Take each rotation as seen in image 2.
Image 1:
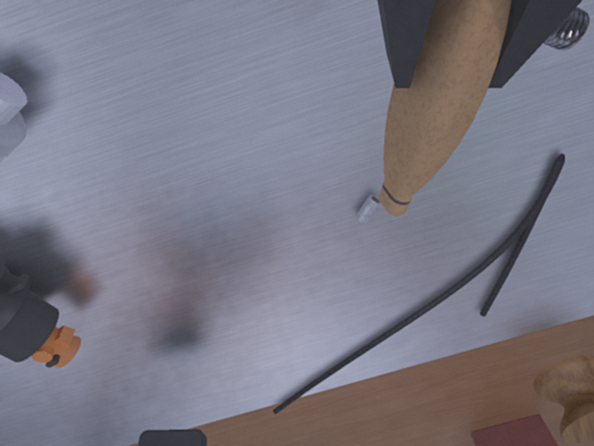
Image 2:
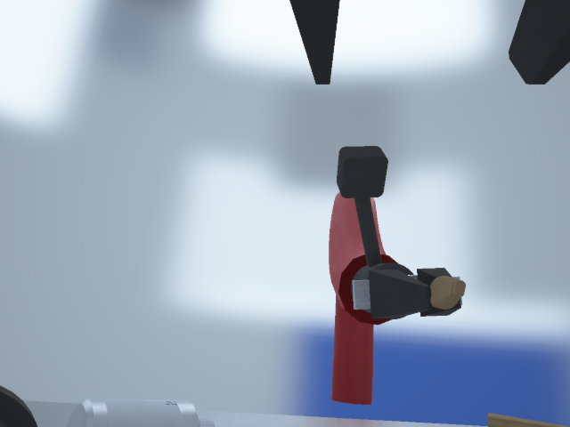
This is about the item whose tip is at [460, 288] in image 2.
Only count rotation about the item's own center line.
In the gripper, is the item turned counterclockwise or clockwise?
Clockwise
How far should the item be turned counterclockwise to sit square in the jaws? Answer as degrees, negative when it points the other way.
+20
